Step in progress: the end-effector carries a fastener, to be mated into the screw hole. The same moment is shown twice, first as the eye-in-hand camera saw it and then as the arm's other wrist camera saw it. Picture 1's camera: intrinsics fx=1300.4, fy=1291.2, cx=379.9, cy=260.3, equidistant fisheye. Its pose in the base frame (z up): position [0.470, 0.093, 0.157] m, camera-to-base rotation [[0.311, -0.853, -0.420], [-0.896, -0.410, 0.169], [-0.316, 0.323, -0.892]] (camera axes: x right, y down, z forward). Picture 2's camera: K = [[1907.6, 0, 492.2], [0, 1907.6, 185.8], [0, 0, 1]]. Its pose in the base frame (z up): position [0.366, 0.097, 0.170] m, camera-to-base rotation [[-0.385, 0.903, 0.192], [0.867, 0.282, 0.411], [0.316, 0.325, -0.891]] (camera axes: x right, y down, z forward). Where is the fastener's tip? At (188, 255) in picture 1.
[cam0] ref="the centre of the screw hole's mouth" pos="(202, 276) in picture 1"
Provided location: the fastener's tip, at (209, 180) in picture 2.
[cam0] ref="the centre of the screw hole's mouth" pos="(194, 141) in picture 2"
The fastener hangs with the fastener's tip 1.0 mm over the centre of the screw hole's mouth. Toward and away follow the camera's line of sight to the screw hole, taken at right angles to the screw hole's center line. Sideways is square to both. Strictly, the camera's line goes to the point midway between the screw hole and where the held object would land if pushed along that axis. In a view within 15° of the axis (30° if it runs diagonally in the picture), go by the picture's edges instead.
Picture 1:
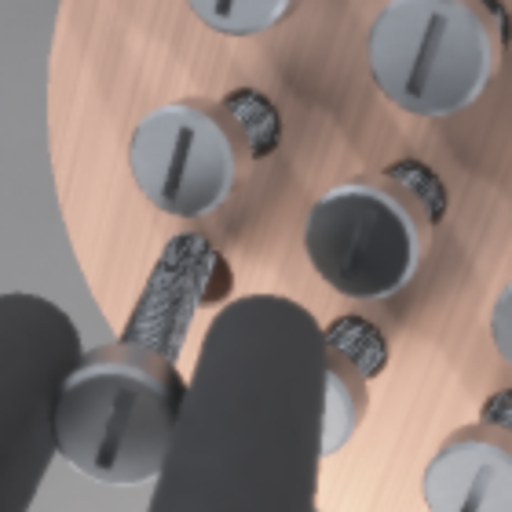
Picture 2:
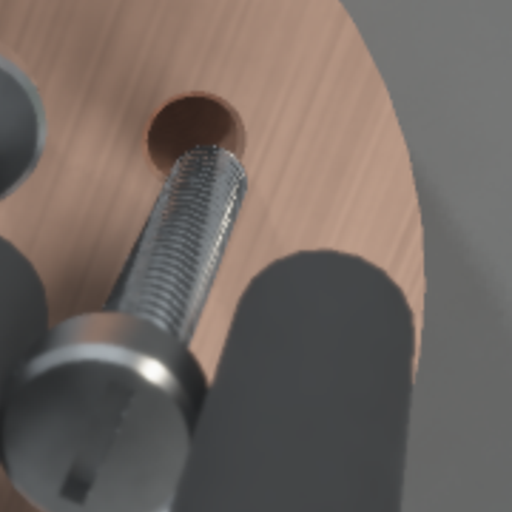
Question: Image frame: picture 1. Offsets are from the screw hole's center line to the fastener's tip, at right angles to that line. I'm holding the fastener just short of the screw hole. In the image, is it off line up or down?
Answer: up
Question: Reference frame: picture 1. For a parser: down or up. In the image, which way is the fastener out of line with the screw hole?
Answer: up
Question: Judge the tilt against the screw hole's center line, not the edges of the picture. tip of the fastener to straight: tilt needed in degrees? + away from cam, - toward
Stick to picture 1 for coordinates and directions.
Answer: -15°
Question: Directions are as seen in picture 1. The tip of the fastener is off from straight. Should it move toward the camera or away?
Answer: toward
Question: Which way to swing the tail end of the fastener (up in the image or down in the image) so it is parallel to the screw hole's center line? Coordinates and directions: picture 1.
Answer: up
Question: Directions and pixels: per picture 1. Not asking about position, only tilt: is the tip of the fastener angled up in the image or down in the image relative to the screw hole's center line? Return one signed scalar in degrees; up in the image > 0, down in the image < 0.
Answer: 11
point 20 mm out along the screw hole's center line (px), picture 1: (117, 341)
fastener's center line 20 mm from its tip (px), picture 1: (160, 320)
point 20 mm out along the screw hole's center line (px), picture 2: (246, 232)
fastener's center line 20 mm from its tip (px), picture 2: (167, 277)
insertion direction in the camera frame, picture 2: [-0.32, -0.32, 0.89]
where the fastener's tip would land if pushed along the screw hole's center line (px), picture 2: (207, 175)
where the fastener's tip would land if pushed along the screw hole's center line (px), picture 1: (192, 252)
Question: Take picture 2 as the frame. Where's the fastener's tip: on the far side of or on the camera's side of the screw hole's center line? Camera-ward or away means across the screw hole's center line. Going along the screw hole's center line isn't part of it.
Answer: far side
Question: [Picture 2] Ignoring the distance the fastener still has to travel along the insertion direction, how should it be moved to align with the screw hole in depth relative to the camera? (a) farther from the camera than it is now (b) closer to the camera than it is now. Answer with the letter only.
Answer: b
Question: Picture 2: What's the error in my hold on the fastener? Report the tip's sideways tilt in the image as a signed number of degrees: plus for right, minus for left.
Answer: 16°
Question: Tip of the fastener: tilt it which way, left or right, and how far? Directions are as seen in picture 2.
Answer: 16° to the left
